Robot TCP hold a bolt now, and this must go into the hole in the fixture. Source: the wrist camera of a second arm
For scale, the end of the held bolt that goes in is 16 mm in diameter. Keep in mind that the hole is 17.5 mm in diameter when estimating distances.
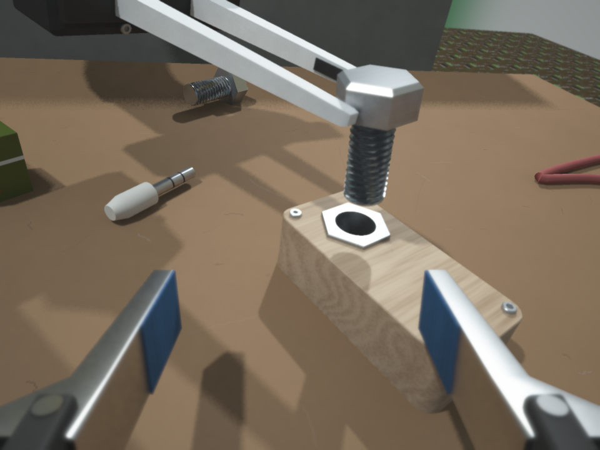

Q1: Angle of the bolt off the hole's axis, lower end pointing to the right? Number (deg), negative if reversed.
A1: 5

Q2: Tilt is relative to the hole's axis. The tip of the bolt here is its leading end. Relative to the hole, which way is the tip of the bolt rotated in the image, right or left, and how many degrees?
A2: Right, 5 degrees

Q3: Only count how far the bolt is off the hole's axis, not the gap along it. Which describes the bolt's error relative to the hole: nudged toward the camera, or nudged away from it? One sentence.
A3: It's nudged toward the camera.

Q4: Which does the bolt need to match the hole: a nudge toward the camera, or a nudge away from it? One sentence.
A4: It needs a nudge away from the camera.

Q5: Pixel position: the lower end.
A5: (363, 196)

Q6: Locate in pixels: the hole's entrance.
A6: (355, 223)

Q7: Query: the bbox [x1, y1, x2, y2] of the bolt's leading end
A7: [344, 186, 382, 206]

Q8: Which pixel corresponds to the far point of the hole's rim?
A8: (358, 211)

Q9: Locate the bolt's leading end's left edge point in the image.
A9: (345, 193)

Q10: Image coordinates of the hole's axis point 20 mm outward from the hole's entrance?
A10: (365, 181)

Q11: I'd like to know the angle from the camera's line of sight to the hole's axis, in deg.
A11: 56

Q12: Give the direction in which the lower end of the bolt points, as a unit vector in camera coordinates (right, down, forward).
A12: [-0.03, 0.81, 0.59]

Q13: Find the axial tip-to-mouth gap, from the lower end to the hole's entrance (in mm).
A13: 15.7

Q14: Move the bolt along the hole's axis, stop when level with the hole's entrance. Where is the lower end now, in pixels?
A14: (355, 228)
